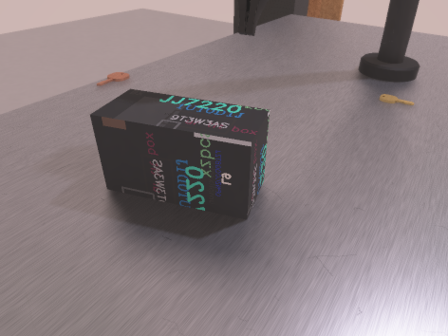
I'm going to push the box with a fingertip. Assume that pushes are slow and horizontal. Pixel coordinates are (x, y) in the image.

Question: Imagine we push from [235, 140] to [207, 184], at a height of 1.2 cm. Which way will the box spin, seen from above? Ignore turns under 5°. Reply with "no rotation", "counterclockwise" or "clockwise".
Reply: clockwise
